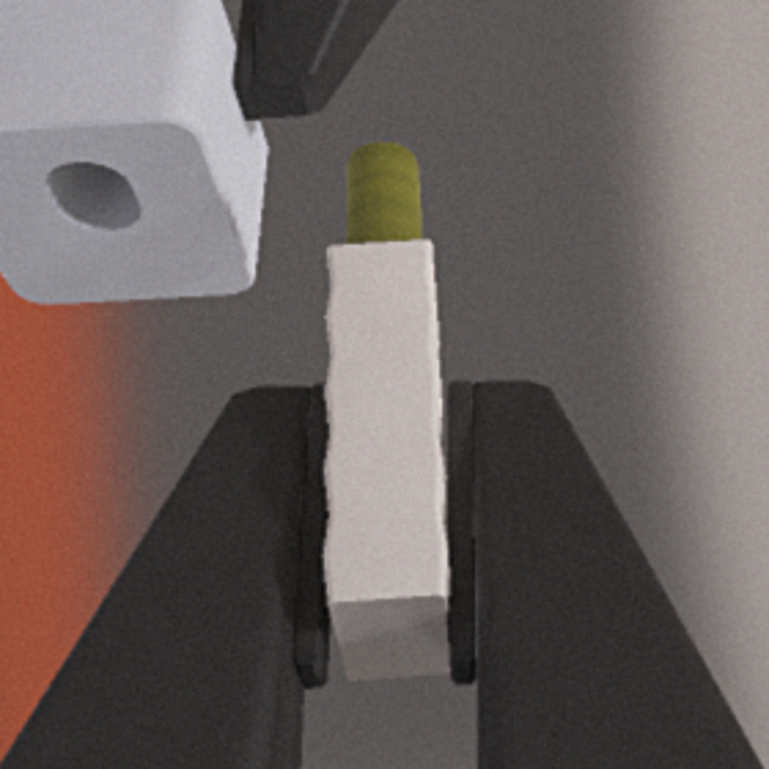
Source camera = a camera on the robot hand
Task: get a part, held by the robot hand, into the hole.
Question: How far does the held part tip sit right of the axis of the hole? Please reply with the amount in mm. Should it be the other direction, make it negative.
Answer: 24.5
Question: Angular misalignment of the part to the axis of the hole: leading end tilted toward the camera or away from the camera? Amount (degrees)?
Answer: Away, 2 degrees
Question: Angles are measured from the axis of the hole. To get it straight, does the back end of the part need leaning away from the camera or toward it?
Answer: Away from the camera
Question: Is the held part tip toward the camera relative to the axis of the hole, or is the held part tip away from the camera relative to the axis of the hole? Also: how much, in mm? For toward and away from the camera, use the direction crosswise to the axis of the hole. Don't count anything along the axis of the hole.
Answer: Toward, 8.5 mm
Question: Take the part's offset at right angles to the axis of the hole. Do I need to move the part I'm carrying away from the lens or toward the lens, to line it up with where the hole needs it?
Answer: I need to move it away from the lens.
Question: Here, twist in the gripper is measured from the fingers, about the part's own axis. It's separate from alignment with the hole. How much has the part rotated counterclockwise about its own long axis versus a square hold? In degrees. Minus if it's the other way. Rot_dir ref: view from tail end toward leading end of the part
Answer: 0
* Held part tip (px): [382, 174]
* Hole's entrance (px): [94, 197]
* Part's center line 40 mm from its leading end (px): [393, 632]
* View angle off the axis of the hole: 55 degrees
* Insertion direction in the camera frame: [-0.02, -0.78, 0.63]
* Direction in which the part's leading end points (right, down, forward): [-0.07, -0.75, 0.65]
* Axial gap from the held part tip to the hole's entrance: 0.4 mm
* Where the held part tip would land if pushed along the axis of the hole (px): [383, 170]
